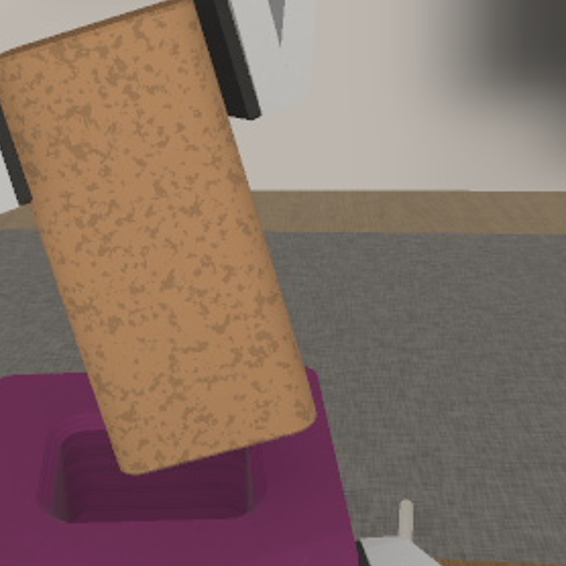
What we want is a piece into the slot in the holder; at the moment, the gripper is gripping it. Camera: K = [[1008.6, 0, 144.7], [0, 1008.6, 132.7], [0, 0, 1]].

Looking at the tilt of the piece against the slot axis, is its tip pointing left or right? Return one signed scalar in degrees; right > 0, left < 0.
14
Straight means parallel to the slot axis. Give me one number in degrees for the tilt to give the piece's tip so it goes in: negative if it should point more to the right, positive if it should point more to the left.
+14°
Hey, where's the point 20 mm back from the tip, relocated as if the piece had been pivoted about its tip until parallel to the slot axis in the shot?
[210, 233]
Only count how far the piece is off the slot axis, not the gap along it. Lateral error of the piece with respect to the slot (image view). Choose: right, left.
Right
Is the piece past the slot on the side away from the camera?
No
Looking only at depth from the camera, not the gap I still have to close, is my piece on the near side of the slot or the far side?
It's on the near side.
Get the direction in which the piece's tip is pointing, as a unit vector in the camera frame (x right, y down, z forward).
[0.30, 0.94, 0.16]
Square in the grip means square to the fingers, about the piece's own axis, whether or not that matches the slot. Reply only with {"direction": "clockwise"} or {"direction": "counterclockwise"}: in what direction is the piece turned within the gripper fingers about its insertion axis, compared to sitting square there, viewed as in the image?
{"direction": "clockwise"}
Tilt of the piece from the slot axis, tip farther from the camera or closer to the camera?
closer
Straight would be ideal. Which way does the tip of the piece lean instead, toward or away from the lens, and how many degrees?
Toward the lens, 13°
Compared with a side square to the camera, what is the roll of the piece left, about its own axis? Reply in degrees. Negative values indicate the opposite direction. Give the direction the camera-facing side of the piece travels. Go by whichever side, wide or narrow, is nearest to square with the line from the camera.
7
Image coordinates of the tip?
[217, 423]
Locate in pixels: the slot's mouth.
[152, 461]
